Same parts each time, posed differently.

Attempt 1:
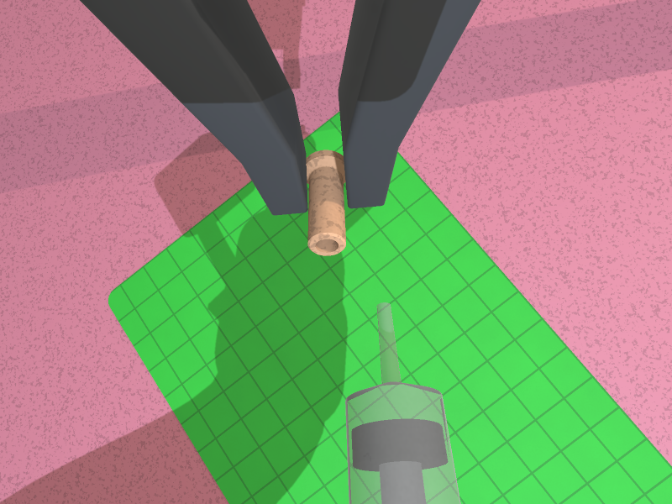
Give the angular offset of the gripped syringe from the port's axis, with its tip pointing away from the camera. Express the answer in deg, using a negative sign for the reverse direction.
0
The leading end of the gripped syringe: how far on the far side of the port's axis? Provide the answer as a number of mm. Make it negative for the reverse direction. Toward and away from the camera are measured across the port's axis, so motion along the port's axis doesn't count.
17.0
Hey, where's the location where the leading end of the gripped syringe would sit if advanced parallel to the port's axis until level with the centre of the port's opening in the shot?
[381, 284]
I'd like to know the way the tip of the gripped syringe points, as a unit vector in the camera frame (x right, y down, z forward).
[-0.02, -0.81, 0.58]

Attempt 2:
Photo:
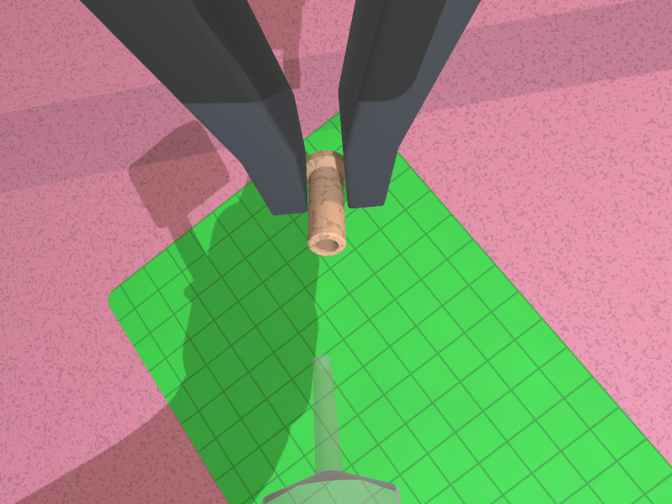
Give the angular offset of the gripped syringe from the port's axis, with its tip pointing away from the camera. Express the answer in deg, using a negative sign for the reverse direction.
6
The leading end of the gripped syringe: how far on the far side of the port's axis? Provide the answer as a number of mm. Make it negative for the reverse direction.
1.2
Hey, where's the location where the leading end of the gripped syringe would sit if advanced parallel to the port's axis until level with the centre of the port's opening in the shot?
[321, 249]
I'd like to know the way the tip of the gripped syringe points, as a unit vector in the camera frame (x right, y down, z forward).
[-0.08, -0.75, 0.66]

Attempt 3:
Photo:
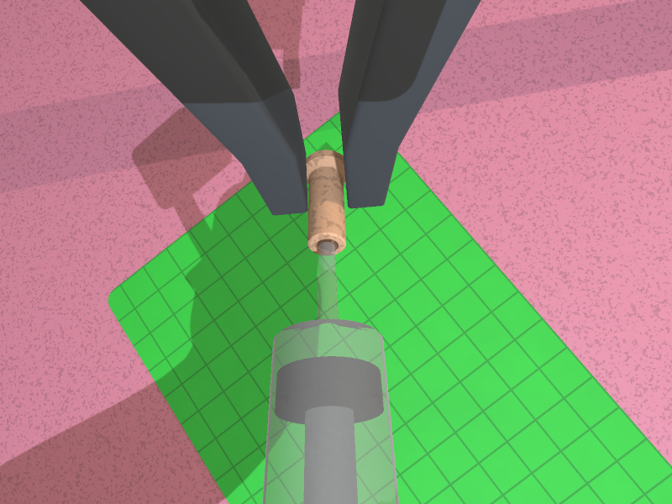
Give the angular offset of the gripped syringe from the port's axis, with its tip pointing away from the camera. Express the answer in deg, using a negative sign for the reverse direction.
0
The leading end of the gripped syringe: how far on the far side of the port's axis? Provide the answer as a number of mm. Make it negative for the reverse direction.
0.0
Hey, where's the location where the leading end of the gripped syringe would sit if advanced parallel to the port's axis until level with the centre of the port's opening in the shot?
[326, 245]
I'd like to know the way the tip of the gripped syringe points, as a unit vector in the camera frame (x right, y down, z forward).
[-0.03, -0.81, 0.58]

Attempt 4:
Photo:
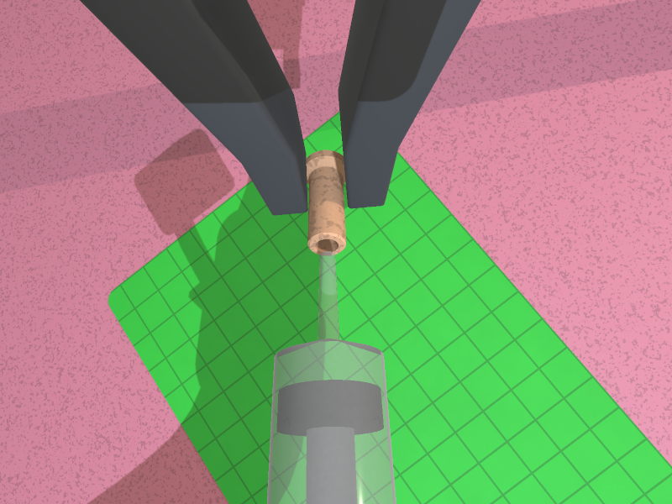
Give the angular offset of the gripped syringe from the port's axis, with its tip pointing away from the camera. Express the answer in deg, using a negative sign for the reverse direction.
-5
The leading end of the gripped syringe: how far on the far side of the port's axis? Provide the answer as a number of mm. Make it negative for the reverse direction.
0.0
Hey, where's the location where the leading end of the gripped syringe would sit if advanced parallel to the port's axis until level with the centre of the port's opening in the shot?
[327, 246]
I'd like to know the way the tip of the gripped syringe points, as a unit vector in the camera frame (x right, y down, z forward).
[-0.03, -0.86, 0.51]

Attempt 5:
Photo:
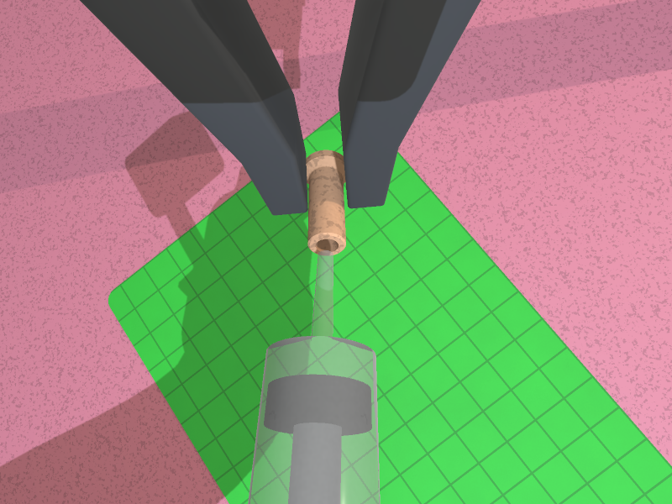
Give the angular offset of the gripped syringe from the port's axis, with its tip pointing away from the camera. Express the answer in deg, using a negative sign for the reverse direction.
-3
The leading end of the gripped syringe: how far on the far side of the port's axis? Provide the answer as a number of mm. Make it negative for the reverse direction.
0.2
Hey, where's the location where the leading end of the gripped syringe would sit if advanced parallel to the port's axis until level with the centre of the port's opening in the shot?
[325, 246]
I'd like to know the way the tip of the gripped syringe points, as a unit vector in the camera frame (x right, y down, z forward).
[0.03, -0.84, 0.54]

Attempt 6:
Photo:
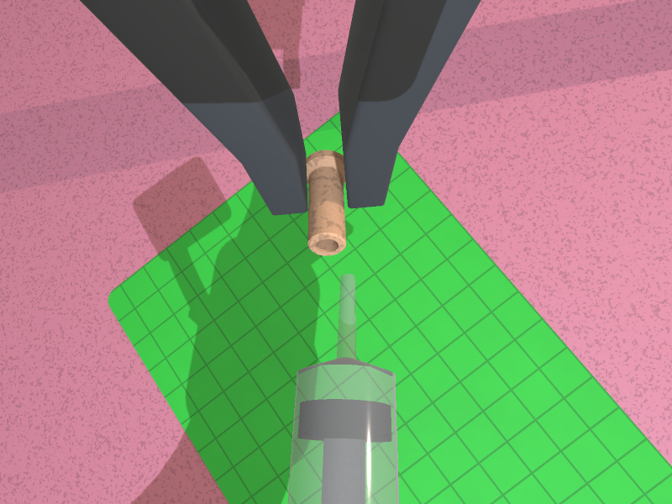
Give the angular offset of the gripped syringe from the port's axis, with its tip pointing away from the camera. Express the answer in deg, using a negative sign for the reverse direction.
-8
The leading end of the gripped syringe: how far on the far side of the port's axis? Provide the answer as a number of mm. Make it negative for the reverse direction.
9.2
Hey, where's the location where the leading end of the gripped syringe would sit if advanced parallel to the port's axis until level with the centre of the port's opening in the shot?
[347, 269]
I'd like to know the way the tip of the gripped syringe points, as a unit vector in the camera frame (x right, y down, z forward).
[0.03, -0.89, 0.45]

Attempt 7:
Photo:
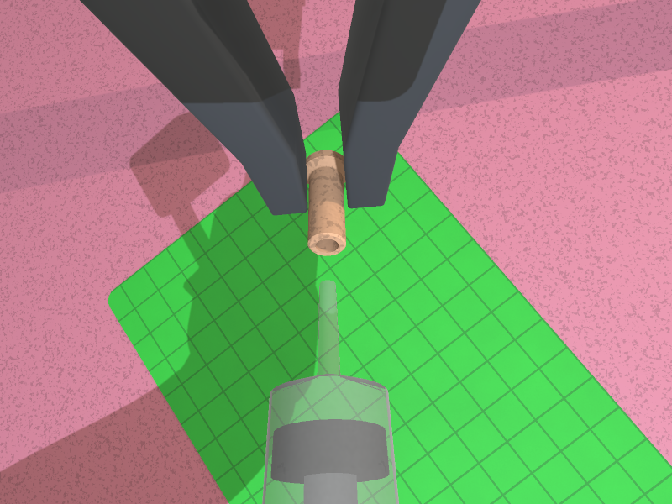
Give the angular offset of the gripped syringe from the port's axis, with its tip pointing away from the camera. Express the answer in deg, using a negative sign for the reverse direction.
0
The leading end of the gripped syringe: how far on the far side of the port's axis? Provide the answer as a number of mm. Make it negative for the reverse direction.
0.0
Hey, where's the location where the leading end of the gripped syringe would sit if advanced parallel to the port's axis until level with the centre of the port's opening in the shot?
[327, 245]
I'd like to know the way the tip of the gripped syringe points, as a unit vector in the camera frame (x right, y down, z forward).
[-0.02, -0.81, 0.58]

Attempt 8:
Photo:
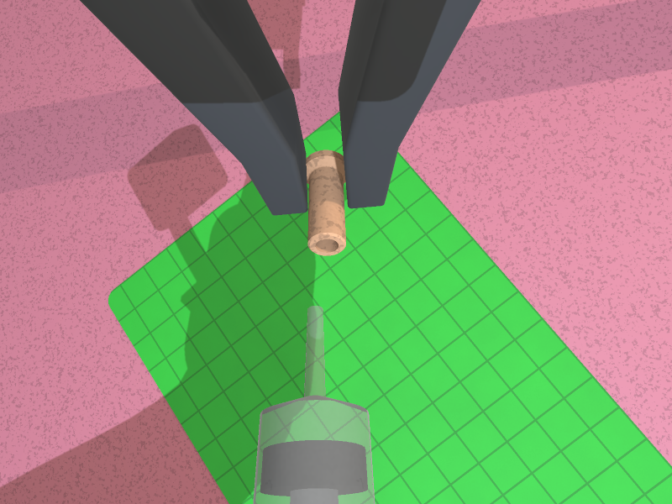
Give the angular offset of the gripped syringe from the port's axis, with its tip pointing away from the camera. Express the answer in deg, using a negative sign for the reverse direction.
0
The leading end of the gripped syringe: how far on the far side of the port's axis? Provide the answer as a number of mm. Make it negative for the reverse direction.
8.4
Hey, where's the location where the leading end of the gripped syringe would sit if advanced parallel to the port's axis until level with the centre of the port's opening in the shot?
[315, 268]
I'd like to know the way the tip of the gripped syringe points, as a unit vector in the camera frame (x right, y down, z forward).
[-0.02, -0.81, 0.58]
